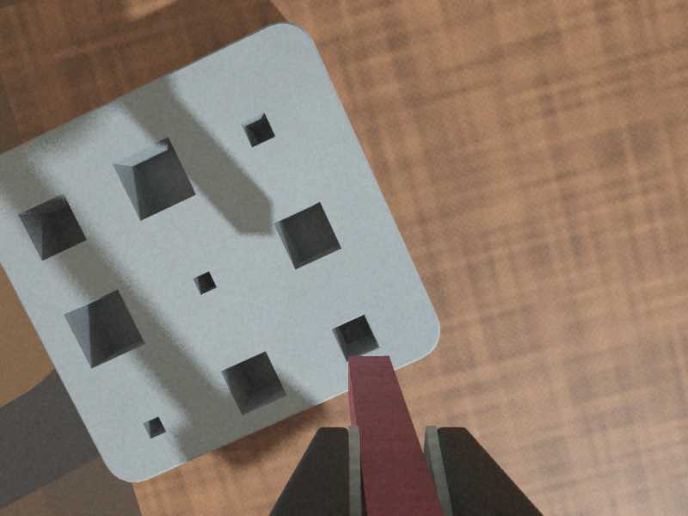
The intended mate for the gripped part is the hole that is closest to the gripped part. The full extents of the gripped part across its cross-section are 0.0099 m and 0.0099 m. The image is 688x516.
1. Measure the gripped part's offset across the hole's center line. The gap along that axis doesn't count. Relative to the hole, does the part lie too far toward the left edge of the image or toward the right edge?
It lies too far toward the right edge.

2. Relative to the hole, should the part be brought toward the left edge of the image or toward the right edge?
It should be brought toward the left edge.

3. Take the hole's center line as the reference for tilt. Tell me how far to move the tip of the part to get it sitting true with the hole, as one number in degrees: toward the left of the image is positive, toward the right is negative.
-2°

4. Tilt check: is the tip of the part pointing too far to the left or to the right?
left

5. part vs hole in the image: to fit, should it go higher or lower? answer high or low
low

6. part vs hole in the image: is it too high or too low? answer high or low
high

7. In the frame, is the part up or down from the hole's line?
It's up from the line in the frame.

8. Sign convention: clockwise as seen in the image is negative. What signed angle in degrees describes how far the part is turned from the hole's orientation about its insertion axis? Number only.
-25

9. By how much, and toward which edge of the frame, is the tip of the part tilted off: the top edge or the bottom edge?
2° toward the top edge

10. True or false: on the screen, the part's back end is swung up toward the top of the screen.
False
